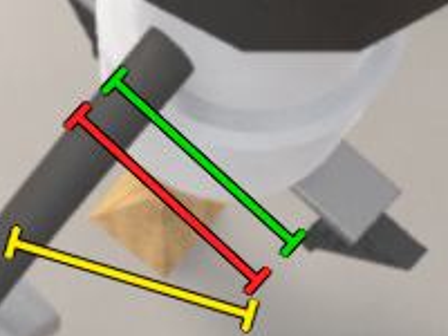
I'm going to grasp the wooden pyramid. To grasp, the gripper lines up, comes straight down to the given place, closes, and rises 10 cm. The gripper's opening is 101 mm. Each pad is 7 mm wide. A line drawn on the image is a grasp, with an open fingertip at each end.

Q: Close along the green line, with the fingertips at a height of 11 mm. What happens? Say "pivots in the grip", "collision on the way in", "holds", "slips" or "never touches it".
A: never touches it
